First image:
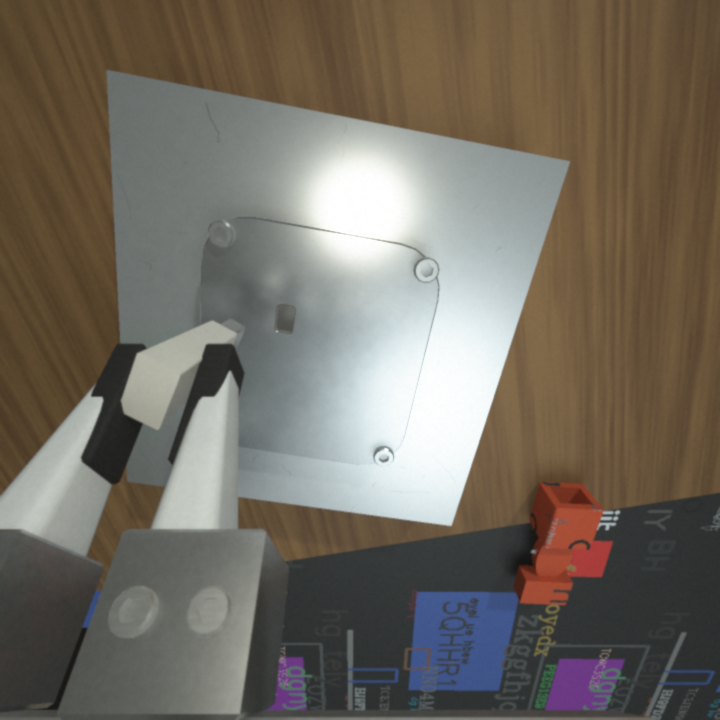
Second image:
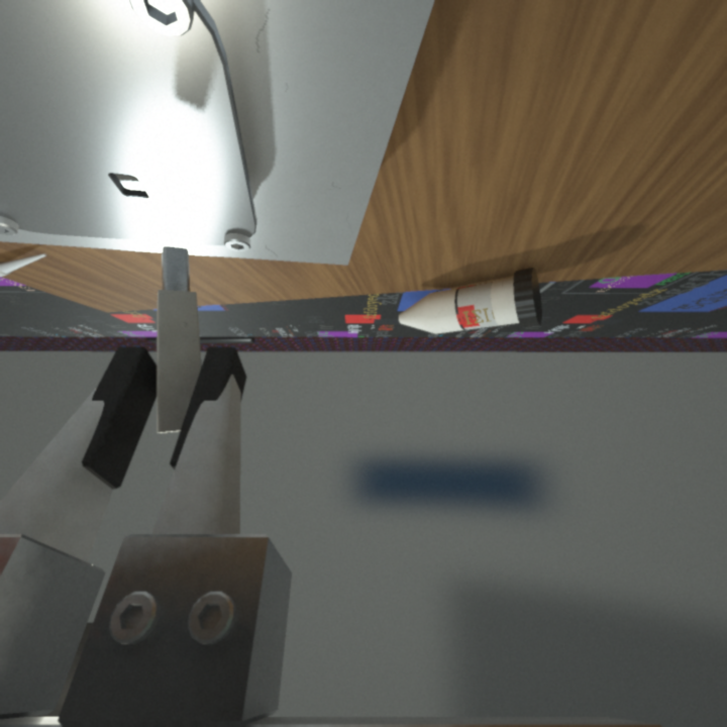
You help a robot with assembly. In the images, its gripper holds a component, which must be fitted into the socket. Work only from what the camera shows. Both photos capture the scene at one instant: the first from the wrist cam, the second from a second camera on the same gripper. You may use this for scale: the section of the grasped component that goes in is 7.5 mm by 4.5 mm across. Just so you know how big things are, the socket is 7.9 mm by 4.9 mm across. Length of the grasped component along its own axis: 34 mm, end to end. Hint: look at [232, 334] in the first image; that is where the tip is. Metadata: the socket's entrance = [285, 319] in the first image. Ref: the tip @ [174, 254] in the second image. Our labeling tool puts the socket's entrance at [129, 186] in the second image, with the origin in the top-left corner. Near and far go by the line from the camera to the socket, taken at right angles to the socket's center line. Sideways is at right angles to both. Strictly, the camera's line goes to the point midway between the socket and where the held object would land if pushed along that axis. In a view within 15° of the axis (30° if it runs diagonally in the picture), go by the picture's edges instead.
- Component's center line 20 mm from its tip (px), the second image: [177, 354]
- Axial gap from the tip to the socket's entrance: 14.6 mm
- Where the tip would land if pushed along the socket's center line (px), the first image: [248, 319]
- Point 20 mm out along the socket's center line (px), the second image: [120, 280]
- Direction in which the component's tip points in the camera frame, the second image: [-0.10, -0.99, 0.14]
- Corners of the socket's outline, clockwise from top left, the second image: [107, 173], [135, 175], [150, 198], [124, 196]
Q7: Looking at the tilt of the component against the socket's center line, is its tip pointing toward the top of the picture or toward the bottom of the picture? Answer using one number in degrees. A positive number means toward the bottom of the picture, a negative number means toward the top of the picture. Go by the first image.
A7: 1
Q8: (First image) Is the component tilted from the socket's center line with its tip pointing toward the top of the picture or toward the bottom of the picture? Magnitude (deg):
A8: Down, 1 degree
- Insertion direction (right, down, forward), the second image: [0.00, -0.99, 0.16]
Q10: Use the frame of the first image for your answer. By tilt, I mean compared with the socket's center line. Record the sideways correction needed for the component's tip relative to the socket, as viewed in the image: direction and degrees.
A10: Left, 5°
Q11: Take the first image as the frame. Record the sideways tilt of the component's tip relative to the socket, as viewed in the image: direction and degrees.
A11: Right, 5°
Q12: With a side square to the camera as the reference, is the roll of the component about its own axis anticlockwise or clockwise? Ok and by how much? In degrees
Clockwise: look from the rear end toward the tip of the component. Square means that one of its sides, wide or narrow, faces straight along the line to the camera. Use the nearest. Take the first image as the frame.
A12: Anticlockwise, 28 degrees
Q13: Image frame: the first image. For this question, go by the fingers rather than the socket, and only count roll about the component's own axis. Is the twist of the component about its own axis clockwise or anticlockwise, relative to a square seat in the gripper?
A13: Clockwise
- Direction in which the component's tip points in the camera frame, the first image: [0.10, -0.34, 0.94]
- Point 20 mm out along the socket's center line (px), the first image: [269, 341]
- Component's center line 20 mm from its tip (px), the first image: [192, 362]
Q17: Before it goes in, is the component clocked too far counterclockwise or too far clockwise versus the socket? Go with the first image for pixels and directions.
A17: clockwise
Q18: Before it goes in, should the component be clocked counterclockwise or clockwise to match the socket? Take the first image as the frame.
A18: counterclockwise
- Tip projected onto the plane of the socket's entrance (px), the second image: [180, 186]
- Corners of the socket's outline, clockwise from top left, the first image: [277, 304], [295, 307], [292, 333], [274, 331]
